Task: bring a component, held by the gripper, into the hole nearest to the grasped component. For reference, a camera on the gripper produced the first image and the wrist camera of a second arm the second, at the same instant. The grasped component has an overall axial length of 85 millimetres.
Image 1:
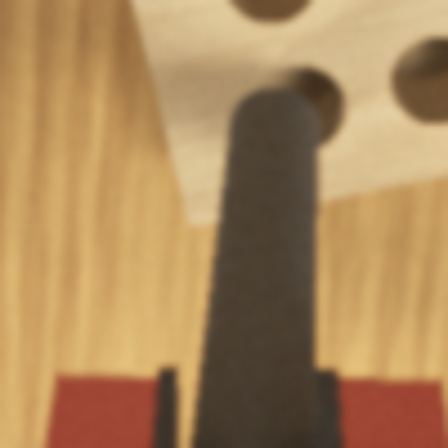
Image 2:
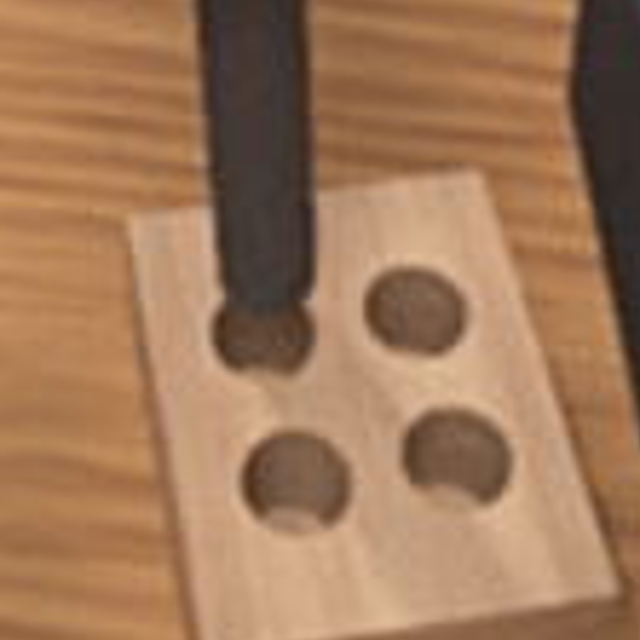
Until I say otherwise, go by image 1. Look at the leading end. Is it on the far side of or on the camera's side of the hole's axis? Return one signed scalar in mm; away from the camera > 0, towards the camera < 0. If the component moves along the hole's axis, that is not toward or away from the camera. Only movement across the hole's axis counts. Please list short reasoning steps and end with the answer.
Image 1: leading end at (274, 128), hole at (300, 109)
Image 2: leading end at (267, 271), hole at (263, 333)
Let g be the gap along the axis, d the offset away from image 1's camera, and s the offset to the right in image 1
s ≈ -3.4 mm
In image 1 it looks 2.2 mm out along the axis: 0.35 g + 0.94 d + 0.02 s = 2.2
In image 2 it looks 6.7 mm out along the axis: 0.51 g - 0.08 d - 0.86 s = 6.7
Solving: g = 7.4 mm, d = -0.3 mm
Final answer: -0.3

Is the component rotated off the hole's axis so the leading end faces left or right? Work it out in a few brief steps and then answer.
Leading end at (274, 128)
50 mm back along its center line: (259, 343)
If it were straight, that would be at (280, 313)
The difference has a component of 22.5 px left
At about 10.22 px/mm, that's 22.5 / 10.22 = 2.2 mm
Its tail end leans asin(2.2 / 50) = 3° that way, so its leading end points right
Final answer: Right

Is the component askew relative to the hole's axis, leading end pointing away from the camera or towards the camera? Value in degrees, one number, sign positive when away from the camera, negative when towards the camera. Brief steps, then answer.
If it were straight, the component would be seen about 21° from end-on
It's seen about 25° from end-on
Its tail end leans 25 - 21 = 4° away from the camera, so its leading end points towards the camera
Final answer: -4
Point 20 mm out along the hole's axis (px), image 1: (304, 169)
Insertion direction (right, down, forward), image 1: [0.04, -0.39, 0.92]
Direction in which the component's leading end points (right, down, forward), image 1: [0.08, -0.45, 0.89]
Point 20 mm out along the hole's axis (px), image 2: (268, 234)
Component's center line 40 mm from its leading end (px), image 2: (252, 36)
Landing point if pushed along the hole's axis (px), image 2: (265, 307)
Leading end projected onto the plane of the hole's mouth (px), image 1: (273, 108)

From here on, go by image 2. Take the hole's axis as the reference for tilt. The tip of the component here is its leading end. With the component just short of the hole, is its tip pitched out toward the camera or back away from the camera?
Out toward the camera

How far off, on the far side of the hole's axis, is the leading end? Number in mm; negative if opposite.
3.4
